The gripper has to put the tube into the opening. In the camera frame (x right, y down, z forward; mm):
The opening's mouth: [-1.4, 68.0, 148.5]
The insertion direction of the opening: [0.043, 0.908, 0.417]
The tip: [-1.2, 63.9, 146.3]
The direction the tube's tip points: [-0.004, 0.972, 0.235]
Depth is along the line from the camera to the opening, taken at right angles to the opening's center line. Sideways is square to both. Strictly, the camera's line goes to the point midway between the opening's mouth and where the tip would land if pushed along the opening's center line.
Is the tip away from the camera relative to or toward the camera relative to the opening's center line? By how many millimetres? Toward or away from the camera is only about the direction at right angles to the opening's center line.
0 mm
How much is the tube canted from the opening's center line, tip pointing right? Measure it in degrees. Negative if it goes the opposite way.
-3
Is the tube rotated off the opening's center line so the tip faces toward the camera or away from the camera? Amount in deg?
toward, 11°
